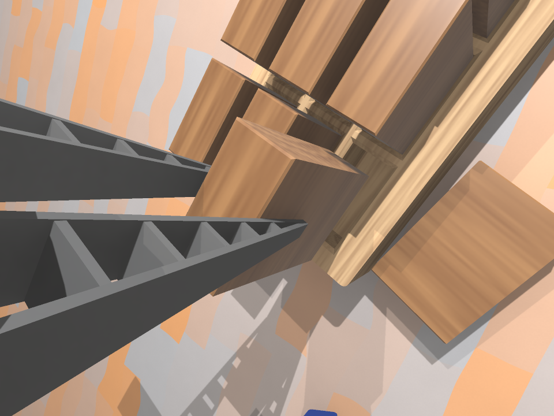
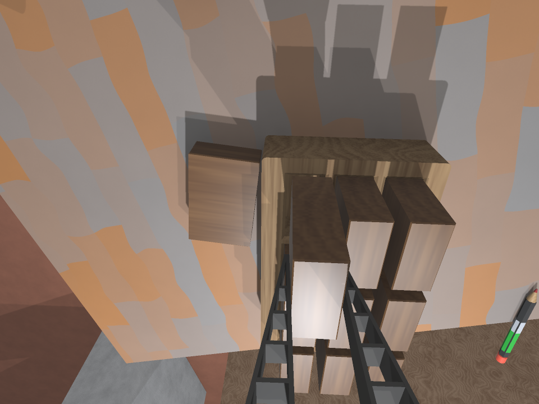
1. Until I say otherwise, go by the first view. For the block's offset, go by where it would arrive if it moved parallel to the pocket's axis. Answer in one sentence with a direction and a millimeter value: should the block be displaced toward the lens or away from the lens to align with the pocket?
It should be displaced 5.7 mm toward the lens.
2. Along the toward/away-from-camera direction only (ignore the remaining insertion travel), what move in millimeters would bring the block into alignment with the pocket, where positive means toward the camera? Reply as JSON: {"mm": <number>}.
{"mm": 5.7}
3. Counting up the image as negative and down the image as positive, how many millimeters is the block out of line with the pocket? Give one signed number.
+4.7 mm
